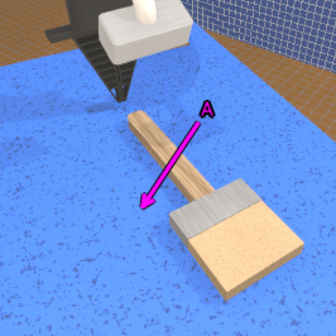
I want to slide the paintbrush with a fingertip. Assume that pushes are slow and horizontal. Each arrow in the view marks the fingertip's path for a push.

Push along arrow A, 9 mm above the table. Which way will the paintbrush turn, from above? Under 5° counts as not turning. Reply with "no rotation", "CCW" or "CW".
CCW
